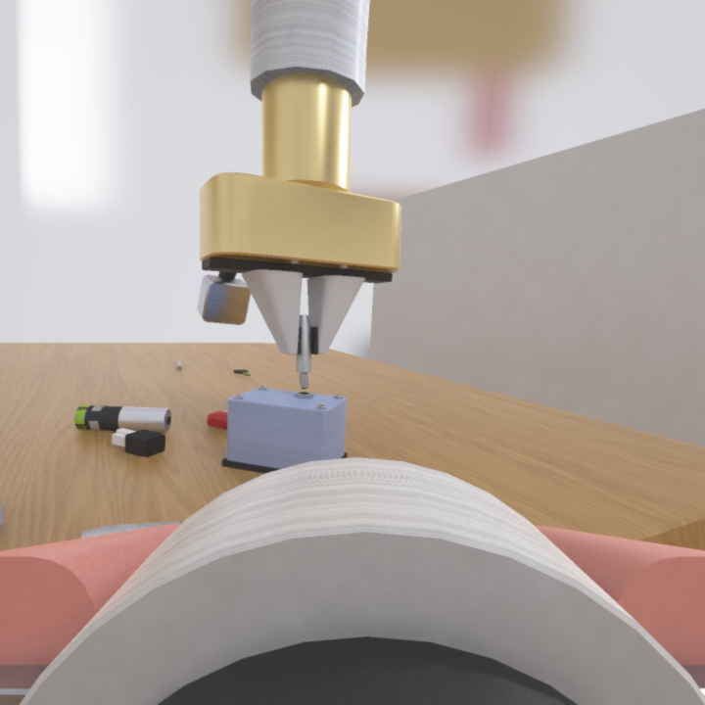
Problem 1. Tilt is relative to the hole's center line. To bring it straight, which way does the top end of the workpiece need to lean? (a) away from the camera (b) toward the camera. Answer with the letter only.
b
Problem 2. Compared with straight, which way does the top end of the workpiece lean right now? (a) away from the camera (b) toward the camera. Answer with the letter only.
a
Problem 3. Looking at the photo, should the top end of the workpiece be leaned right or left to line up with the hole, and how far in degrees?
Right, 3°
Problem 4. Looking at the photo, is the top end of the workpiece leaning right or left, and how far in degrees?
Left, 3°
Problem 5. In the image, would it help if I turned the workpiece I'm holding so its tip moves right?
No
